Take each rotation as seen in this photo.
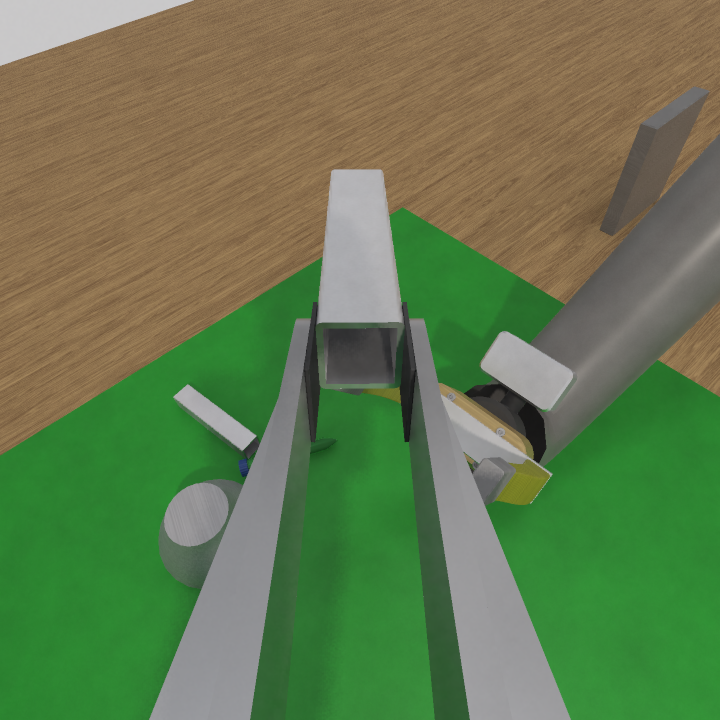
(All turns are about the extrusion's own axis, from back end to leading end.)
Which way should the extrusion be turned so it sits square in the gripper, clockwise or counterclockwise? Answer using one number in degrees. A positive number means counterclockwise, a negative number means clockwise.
0

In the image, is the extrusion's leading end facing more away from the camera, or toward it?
Away
